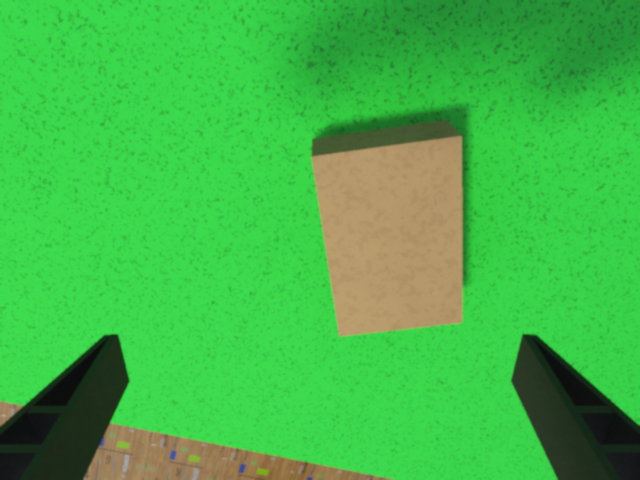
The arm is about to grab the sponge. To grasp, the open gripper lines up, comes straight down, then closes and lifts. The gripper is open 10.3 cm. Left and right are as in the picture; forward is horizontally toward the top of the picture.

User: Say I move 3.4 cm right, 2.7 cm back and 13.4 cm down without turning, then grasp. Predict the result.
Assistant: It's held firmly, and lifts cleanly.

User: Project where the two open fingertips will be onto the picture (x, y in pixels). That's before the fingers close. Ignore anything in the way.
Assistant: (288, 226) and (479, 226)
